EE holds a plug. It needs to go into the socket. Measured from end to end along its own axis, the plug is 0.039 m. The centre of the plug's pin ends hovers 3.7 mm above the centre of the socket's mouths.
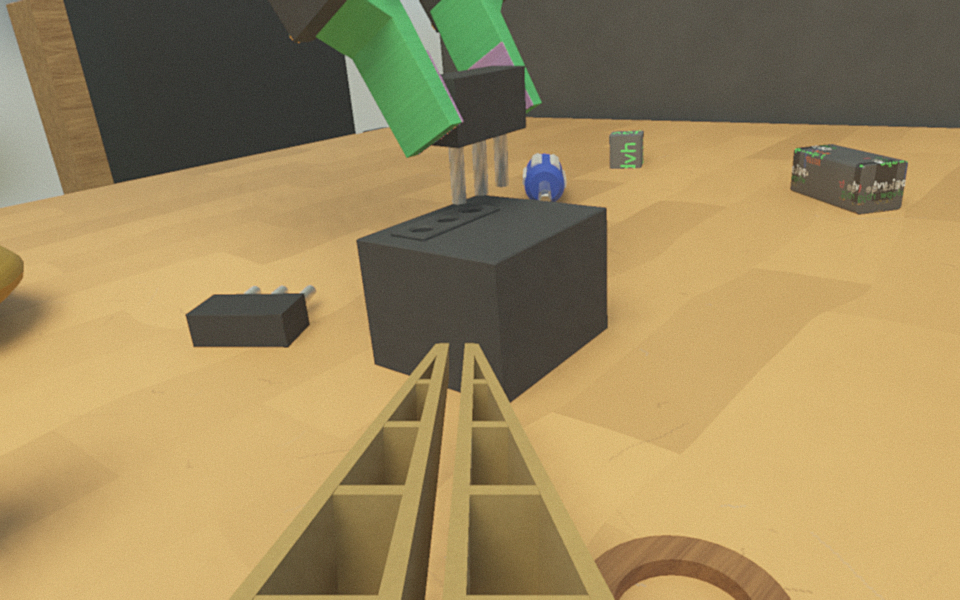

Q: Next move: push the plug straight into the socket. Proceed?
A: Not yet. Shift the plug 11.9 mm left and 15.1 mm toward the camera. Then push it straight in.
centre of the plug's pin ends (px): (481, 193)
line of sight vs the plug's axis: 76°
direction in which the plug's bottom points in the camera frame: [0.06, 0.92, 0.40]
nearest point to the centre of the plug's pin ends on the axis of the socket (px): (446, 207)
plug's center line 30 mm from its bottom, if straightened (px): (474, 101)
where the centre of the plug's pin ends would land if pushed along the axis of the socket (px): (482, 204)
